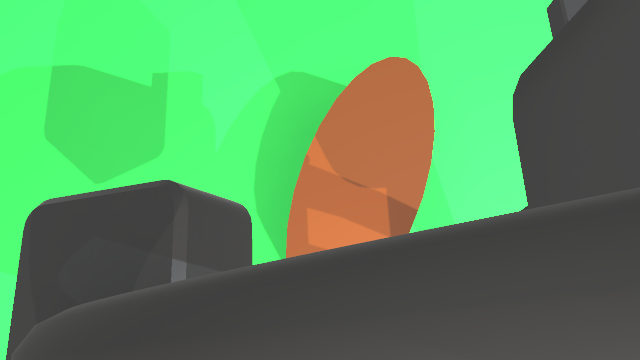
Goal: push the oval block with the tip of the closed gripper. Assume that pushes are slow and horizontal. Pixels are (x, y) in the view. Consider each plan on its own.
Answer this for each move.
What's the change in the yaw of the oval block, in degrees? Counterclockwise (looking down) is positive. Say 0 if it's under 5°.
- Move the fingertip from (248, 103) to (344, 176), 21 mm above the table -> 0
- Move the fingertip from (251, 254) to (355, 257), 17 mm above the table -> 28
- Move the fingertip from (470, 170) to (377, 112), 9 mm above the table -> 28
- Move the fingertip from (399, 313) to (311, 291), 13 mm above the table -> -25
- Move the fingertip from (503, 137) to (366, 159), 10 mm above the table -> 20
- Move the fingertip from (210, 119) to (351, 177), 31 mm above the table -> 0
